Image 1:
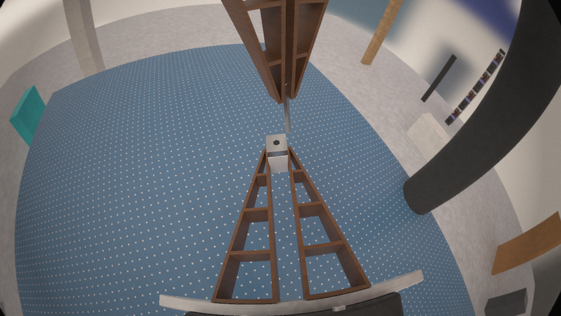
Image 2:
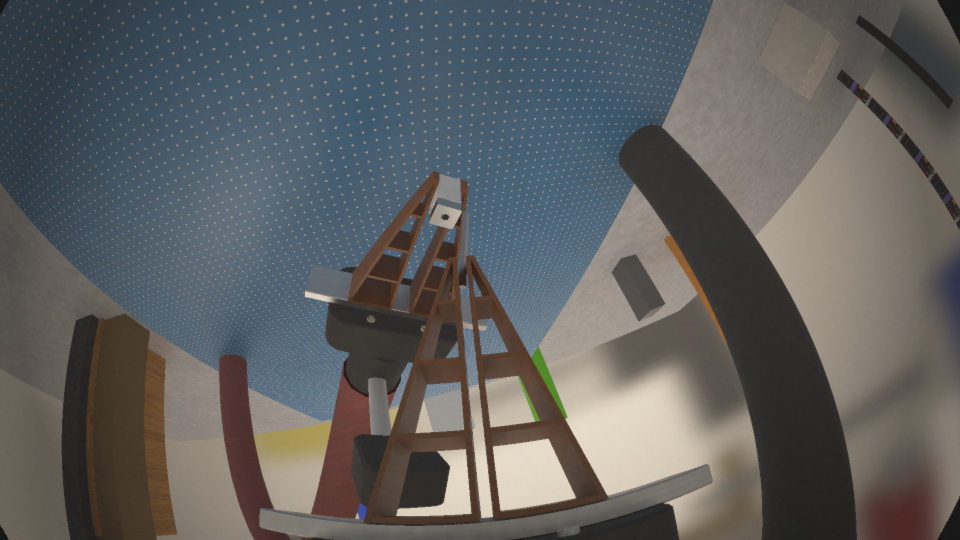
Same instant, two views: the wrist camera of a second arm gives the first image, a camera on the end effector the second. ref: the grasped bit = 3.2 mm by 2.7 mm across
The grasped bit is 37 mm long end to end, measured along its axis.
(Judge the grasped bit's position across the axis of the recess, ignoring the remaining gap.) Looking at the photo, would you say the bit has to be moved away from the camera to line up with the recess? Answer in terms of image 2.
Yes
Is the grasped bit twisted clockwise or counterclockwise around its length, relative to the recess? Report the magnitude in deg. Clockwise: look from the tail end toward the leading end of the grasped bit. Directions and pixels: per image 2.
Unclear from this view: somewhere between 19.0° clockwise and 26.0° counterclockwise. I'd look again from closer, or from another side.
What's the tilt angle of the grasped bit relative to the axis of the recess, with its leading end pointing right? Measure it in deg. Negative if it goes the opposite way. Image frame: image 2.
4.7
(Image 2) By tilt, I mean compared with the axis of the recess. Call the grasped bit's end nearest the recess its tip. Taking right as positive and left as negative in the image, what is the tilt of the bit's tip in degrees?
4.7°
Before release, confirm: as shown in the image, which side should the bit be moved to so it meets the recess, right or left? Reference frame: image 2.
Left
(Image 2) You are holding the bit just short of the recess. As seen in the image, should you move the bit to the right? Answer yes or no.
No
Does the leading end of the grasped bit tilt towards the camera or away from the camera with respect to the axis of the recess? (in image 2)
towards
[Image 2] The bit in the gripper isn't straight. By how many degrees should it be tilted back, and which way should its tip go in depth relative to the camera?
5.7°, tip away from the camera
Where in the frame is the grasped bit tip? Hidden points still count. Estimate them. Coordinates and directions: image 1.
[288, 131]
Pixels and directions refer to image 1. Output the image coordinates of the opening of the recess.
[276, 142]
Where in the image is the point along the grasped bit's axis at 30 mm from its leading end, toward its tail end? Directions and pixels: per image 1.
[285, 94]
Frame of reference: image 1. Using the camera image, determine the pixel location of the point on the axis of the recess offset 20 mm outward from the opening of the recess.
[273, 116]
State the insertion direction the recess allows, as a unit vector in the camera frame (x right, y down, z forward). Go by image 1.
[0.07, 0.55, 0.83]
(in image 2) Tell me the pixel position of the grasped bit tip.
[466, 213]
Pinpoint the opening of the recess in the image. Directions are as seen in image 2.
[445, 217]
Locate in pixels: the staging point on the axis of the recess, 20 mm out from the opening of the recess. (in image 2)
[445, 250]
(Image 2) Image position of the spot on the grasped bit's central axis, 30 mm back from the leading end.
[463, 270]
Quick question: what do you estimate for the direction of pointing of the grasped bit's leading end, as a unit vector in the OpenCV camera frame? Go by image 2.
[0.03, -0.84, 0.55]
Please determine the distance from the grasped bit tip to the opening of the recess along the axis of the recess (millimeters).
1.1 mm
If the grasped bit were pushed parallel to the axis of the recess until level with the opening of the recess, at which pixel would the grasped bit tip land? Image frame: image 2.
[466, 211]
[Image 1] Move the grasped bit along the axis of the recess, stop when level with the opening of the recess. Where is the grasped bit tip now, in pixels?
[288, 132]
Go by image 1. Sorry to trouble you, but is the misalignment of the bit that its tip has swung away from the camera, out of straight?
Yes
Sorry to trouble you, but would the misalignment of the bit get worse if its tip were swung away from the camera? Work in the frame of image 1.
Yes
